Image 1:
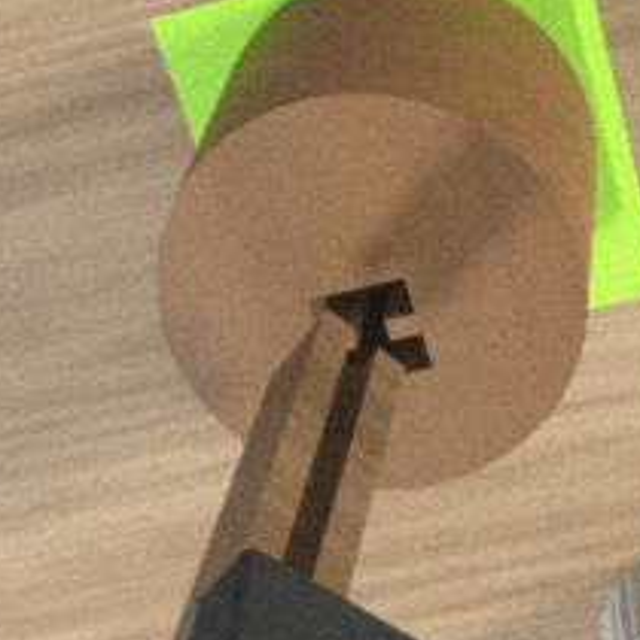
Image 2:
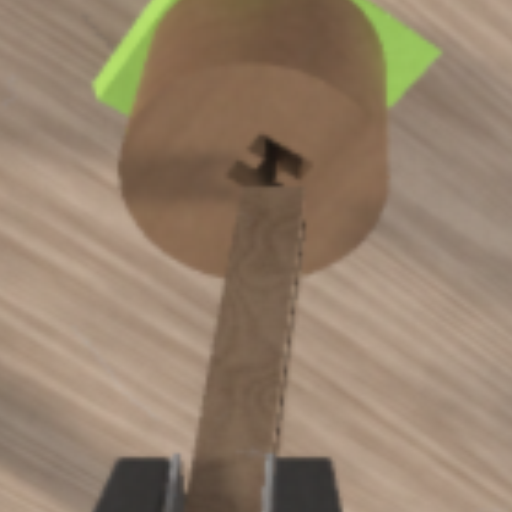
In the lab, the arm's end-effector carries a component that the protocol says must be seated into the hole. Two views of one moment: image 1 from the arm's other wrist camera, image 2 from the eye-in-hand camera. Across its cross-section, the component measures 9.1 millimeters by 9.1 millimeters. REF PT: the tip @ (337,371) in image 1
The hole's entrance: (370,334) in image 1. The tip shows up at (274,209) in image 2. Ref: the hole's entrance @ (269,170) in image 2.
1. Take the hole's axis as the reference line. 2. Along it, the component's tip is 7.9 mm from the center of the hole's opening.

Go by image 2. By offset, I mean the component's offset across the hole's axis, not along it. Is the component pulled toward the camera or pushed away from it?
pushed
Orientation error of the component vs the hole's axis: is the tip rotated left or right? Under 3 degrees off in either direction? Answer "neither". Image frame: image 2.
neither
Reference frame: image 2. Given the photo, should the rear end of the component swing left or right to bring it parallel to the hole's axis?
right
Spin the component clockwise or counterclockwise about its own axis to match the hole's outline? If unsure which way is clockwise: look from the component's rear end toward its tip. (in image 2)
clockwise
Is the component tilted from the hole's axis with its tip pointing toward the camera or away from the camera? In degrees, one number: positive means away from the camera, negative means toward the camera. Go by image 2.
-3
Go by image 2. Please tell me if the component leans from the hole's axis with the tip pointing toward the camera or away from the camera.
toward
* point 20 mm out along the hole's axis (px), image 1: (345,441)
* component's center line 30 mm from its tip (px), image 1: (287,529)
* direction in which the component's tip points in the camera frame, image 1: [0.10, -0.59, 0.80]
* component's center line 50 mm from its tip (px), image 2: (235,469)
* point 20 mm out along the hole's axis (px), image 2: (261,249)
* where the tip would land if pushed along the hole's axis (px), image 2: (277,179)
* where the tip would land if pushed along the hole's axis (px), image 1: (347,332)
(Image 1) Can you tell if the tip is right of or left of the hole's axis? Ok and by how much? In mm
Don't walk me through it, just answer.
left, 2.2 mm
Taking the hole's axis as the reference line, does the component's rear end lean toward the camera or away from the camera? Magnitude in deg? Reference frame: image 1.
toward, 3 degrees
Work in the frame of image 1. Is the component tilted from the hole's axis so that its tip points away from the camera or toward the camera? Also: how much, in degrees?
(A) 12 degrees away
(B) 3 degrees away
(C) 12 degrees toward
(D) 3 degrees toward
B
